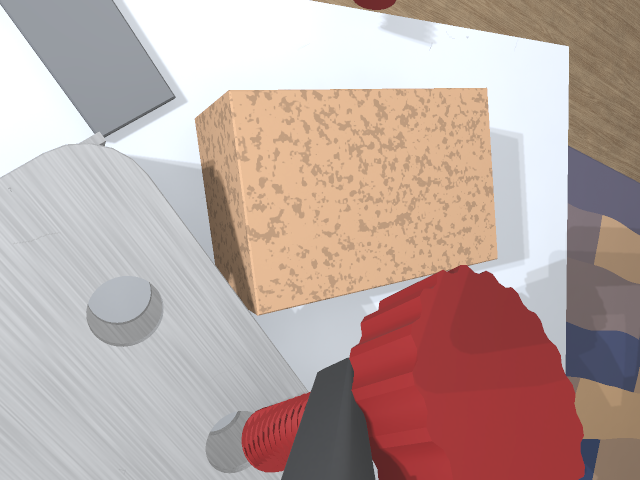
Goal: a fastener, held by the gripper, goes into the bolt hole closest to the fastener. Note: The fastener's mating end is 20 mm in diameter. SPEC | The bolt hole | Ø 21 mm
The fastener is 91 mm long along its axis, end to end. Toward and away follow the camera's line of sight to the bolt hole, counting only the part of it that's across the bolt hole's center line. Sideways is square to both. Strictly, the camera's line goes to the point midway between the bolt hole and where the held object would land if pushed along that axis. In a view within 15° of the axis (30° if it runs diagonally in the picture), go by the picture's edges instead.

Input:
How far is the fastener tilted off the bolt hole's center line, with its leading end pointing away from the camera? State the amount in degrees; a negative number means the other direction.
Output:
+19
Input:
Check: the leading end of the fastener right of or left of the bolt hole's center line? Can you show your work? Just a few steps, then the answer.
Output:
Leading end at (267, 439), bolt hole at (237, 441)
Gap along the axis ≈ 7.4 mm
Pushed straight in, it lands at (260, 429)
Its miss has a component of 25.8 px right
Scale that way ≈ 3.18 px/mm
Offset = 25.8 / 3.18 = 8.1 mm
=> right
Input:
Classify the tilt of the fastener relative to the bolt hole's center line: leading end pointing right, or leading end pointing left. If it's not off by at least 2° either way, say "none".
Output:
left
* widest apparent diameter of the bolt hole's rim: 68 px
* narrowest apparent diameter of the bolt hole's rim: 55 px
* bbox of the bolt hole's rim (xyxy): [205, 410, 266, 473]
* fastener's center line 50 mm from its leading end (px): (364, 417)
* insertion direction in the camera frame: [-0.45, -0.06, 0.89]
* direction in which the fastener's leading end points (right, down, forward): [-0.57, 0.41, 0.71]
